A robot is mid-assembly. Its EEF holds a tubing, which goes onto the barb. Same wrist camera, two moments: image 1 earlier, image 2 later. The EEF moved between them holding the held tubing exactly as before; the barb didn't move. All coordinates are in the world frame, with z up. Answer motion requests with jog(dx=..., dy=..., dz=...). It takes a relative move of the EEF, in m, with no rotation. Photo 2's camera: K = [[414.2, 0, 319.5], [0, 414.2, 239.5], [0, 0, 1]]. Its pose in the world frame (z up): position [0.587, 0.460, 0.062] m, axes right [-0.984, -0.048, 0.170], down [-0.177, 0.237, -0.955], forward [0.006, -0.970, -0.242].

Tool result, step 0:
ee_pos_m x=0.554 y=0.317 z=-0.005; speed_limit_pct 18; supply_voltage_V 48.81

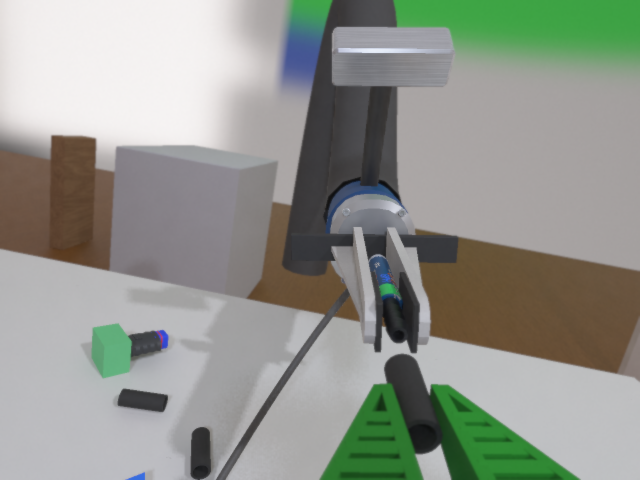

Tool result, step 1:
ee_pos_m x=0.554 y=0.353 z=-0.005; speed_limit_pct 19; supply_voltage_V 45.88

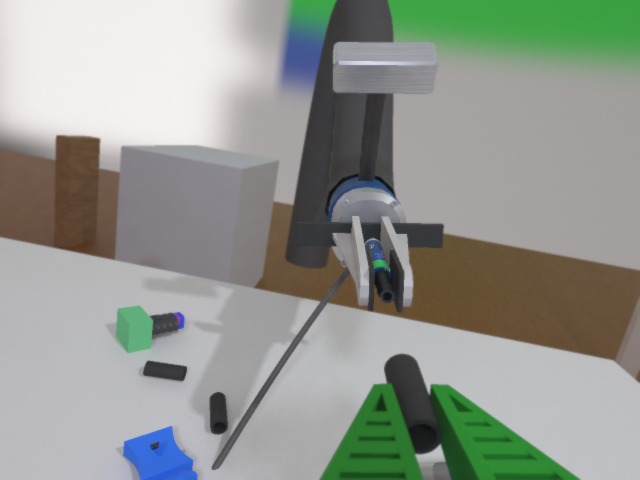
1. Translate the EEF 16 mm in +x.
jog(dx=0.016, dy=0.000, dz=0.000)
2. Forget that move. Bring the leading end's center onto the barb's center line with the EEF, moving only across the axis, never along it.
jog(dx=0.001, dy=0.000, dz=0.006)
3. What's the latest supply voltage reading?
45.88 V
